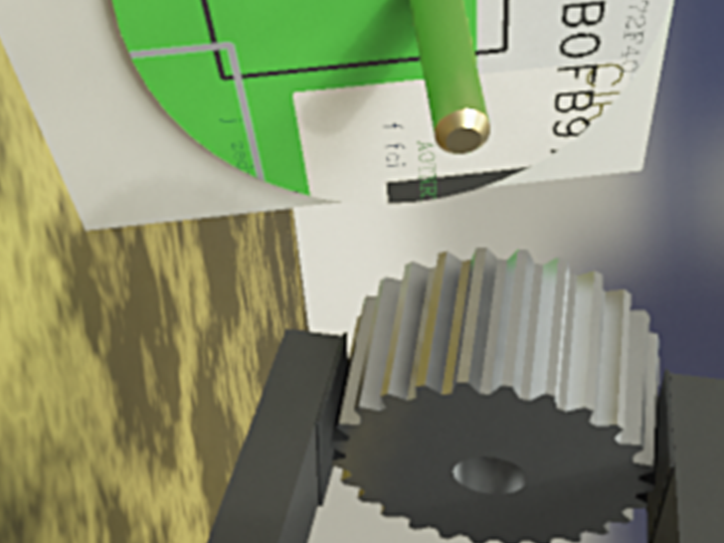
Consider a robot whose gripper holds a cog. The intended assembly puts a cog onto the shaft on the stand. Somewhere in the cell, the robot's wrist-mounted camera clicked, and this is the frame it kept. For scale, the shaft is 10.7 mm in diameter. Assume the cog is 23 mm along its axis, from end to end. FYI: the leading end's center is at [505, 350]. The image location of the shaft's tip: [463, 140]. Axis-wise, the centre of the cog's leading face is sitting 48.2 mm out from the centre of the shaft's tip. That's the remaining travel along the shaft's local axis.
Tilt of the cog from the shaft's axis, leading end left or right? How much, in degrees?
Right, 14.6°
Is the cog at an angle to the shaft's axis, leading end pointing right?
Yes
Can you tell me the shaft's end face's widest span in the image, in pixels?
37 px
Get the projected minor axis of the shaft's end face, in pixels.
27 px
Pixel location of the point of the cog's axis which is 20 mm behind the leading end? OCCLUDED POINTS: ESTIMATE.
[492, 456]
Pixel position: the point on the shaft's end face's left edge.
[446, 144]
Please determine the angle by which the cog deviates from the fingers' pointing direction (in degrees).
15.8°
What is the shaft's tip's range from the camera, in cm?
20.5 cm
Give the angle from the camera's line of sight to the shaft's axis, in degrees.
43.4°
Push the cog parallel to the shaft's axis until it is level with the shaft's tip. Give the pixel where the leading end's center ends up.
[463, 140]
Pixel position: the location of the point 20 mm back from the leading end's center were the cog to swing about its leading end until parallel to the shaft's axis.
[526, 455]
